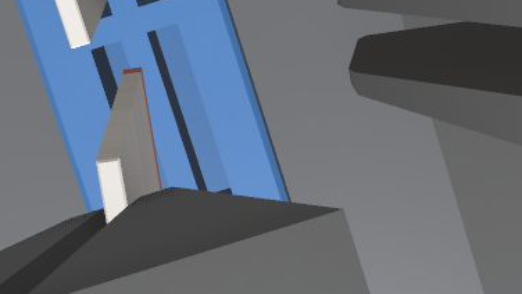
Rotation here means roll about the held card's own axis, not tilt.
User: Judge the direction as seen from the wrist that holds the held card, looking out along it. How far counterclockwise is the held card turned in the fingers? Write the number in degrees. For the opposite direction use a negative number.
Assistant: -8.7
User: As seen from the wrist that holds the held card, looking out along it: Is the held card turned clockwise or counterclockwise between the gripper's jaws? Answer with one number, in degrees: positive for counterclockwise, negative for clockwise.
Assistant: -8.7
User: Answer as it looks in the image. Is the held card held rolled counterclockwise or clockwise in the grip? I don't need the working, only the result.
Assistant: clockwise
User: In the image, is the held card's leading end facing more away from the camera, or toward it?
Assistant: away
